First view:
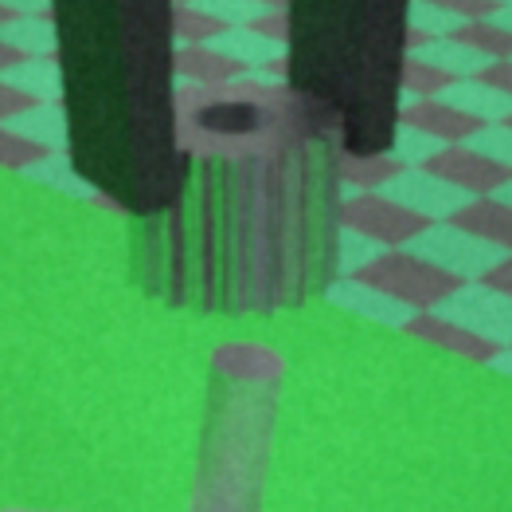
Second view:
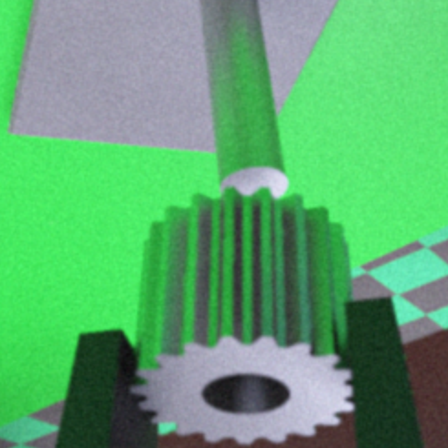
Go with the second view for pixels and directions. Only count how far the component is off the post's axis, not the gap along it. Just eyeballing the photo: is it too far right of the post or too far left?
It's too far left.
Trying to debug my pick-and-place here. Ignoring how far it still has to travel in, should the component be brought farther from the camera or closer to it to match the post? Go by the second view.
Farther
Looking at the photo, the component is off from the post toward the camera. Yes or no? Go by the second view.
Yes
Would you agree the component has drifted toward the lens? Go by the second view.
Yes
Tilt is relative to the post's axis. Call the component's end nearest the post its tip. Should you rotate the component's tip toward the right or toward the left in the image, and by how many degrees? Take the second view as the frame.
Toward the left, 6°
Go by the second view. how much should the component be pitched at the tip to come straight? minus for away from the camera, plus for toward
+5°
